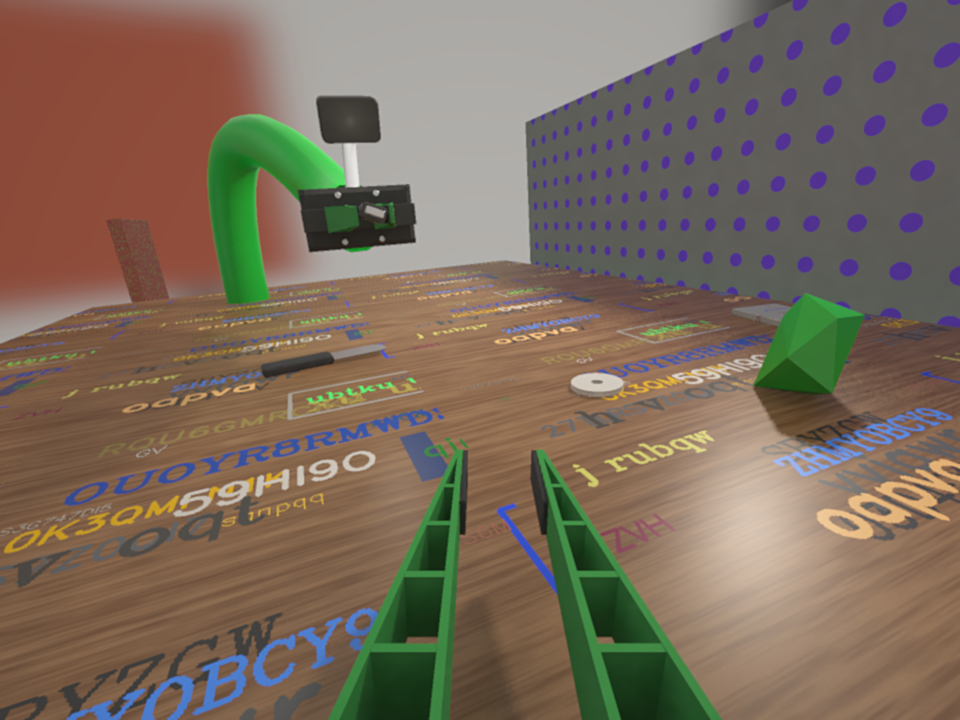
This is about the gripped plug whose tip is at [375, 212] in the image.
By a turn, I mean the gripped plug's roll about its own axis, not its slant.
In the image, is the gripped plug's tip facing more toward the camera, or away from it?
Toward
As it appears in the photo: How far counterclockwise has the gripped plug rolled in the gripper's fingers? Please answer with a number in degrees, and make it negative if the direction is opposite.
-22
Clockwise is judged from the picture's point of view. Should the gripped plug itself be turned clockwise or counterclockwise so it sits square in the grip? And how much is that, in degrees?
22 degrees counterclockwise
